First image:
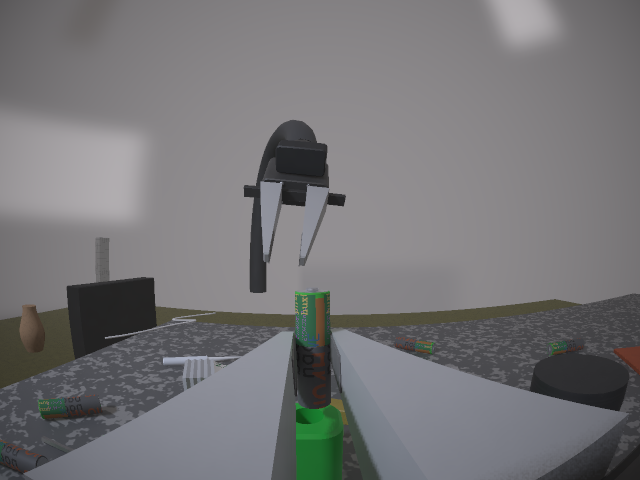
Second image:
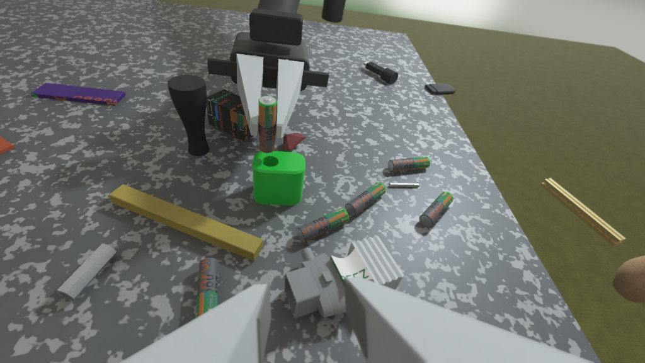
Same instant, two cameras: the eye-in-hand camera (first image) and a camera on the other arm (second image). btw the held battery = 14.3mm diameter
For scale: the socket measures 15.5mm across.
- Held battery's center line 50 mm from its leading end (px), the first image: [312, 290]

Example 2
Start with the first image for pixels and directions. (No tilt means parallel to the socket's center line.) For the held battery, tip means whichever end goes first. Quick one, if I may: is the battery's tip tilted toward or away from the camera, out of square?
Toward
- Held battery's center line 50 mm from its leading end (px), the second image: [267, 100]
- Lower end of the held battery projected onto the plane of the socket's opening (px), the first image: [314, 421]
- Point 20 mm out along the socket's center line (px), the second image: [270, 143]
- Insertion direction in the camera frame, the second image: [-0.12, 0.73, 0.67]
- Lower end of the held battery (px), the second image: [267, 148]
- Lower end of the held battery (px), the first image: [314, 402]
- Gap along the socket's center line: 11 mm
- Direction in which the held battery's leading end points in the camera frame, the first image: [0.01, 1.00, -0.08]
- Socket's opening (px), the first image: [307, 415]
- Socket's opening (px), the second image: [270, 161]
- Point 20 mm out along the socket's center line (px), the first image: [306, 378]
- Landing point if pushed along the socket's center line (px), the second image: [267, 157]

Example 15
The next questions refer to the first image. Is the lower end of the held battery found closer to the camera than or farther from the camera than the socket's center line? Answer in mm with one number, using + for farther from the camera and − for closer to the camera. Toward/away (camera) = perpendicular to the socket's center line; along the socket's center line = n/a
-6

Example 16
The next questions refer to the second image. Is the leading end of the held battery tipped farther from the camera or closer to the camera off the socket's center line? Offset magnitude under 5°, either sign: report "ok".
ok

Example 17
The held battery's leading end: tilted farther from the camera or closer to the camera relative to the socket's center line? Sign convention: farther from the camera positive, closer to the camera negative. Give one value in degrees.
+2
